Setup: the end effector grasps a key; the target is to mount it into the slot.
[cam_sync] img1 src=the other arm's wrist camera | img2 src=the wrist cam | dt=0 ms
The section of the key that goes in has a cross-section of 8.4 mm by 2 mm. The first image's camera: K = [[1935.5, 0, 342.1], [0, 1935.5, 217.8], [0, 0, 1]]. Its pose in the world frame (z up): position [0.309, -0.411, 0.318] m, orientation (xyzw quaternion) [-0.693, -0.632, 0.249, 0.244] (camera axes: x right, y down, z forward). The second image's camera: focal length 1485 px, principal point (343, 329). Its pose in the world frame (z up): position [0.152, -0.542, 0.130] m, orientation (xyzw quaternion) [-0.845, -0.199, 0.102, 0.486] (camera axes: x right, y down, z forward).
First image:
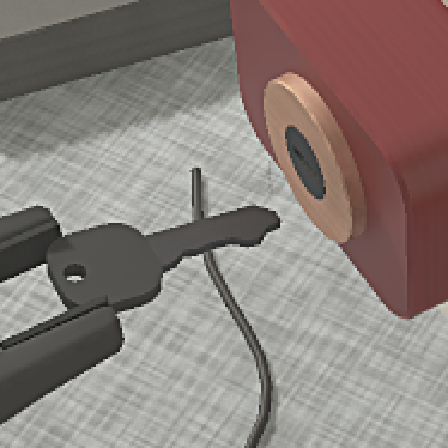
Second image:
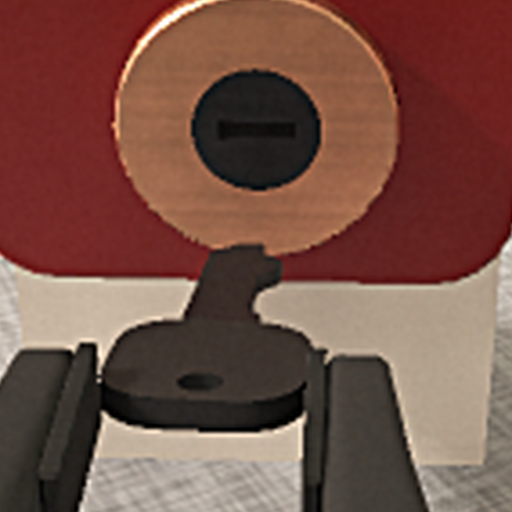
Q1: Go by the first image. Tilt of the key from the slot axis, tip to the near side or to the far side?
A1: far side

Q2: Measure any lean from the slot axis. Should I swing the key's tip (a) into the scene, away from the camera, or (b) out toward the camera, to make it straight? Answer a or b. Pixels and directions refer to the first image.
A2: b

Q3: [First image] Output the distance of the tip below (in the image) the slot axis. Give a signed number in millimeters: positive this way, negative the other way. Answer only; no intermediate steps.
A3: 7

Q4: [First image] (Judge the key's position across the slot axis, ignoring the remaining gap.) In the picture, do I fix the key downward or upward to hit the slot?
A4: Fix it upward in the picture.

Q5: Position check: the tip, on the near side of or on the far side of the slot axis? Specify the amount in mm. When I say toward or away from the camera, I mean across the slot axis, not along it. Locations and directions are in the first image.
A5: far side, 9 mm

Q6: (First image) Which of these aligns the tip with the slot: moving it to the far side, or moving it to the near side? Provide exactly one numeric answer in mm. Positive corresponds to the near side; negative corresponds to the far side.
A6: 9

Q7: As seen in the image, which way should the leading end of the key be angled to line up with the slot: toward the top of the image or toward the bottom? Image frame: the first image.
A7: top

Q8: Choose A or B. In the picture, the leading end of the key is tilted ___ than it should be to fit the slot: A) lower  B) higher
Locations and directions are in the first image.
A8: A
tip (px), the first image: (277, 219)
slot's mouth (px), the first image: (305, 162)
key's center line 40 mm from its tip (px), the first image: (69, 280)
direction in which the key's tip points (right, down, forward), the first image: [0.89, -0.26, 0.38]
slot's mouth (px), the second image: (256, 131)
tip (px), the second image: (252, 252)
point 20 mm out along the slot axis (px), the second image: (245, 210)
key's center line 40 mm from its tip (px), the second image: (198, 403)
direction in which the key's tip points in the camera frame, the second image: [0.06, -0.37, 0.93]
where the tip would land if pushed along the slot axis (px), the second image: (255, 226)
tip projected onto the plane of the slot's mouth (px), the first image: (308, 205)

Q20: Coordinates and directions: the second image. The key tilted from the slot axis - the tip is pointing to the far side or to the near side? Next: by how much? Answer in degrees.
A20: far side, 8.0°

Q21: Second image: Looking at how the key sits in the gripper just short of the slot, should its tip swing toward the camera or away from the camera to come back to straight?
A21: Its tip should swing 8.0° toward the camera.
